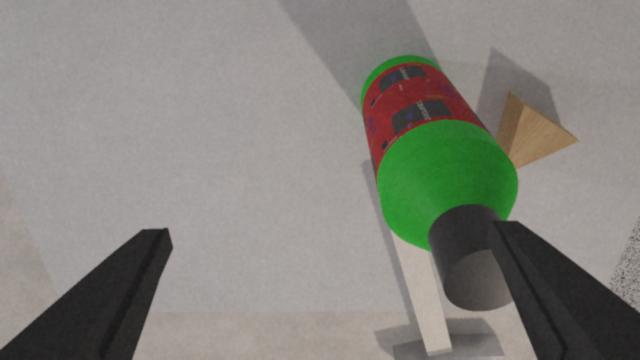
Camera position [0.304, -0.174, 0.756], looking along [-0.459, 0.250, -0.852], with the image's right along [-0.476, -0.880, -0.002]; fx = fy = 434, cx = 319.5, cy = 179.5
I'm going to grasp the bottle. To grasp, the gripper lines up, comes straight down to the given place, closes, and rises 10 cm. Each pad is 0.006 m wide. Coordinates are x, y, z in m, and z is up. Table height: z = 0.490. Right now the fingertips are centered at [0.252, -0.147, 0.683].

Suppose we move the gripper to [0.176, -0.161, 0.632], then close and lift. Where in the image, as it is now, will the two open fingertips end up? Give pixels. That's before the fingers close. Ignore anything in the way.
[361, 277] and [538, 273]

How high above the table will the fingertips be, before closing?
0.142 m

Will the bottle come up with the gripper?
No.

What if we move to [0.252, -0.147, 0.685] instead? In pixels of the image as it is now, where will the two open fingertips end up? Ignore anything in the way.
[168, 243] and [491, 236]

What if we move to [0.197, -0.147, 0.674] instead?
[299, 346] and [534, 342]

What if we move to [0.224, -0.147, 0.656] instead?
[256, 245] and [486, 240]

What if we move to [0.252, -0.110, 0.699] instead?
[2, 356] and [333, 350]

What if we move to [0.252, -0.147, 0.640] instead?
[213, 146] and [440, 140]

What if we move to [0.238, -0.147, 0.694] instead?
[198, 317] and [525, 310]

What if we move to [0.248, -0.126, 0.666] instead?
[134, 237] and [392, 231]

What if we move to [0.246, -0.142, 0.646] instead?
[205, 180] and [434, 174]
